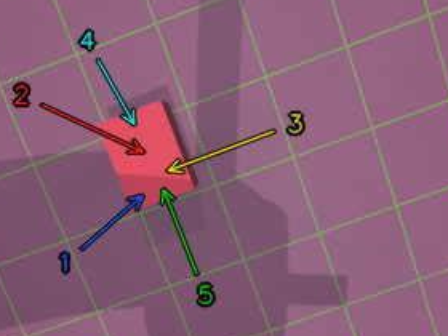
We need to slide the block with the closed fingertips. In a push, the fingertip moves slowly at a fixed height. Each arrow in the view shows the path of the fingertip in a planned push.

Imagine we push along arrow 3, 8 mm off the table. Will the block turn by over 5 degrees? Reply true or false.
true
